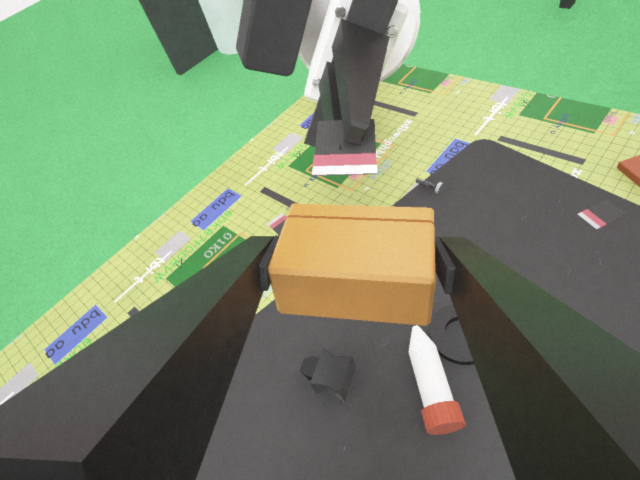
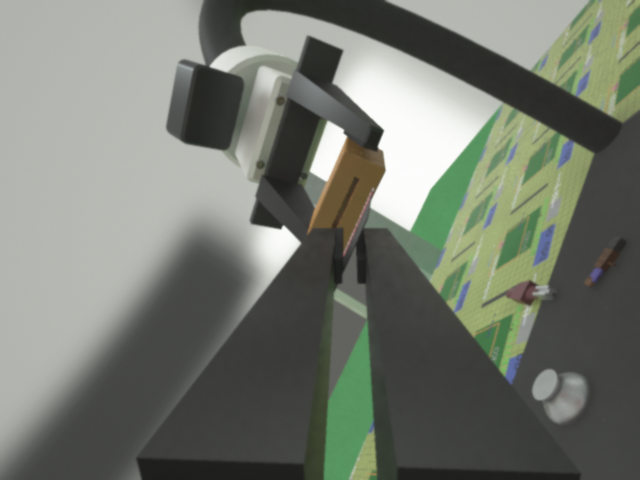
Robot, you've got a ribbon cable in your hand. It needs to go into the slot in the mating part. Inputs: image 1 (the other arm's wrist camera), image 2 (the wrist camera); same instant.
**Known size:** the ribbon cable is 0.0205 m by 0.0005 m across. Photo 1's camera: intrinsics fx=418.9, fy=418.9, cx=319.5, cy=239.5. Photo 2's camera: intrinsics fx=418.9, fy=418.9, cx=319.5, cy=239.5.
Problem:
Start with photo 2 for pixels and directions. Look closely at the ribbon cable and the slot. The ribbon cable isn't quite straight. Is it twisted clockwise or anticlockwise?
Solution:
anticlockwise
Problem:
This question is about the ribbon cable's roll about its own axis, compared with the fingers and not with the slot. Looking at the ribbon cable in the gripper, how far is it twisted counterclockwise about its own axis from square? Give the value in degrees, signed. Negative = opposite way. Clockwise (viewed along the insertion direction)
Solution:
-22.9
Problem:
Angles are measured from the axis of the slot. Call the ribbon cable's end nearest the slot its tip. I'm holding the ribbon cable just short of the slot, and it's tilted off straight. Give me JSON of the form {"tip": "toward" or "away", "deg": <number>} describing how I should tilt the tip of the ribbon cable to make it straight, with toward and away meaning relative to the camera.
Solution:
{"tip": "toward", "deg": 7.9}
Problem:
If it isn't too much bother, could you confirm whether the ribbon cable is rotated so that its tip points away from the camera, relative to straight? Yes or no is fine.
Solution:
Yes
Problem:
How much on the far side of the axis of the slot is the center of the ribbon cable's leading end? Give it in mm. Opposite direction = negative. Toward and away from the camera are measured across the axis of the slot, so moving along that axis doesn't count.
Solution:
-7
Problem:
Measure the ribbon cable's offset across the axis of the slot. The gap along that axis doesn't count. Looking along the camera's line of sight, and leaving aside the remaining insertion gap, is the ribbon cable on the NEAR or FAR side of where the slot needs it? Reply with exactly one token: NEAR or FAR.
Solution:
NEAR
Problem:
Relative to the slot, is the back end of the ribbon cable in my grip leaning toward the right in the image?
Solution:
No
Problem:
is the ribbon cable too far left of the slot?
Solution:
no
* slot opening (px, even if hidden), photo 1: x=361, y=228
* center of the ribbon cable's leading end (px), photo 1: x=344, y=174
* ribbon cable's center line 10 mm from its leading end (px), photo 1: x=344, y=154
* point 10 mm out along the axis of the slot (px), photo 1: x=364, y=204
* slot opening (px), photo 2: x=344, y=205
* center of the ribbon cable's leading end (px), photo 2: x=358, y=221
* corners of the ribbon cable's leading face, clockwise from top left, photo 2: x=372, y=189, x=373, y=189, x=346, y=251, x=344, y=250
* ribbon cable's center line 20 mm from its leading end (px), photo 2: x=352, y=244
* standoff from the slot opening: 28 mm
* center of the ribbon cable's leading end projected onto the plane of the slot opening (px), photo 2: x=360, y=187
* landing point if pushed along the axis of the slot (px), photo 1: x=329, y=233
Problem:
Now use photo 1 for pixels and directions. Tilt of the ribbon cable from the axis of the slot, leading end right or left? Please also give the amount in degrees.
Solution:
7.3° right
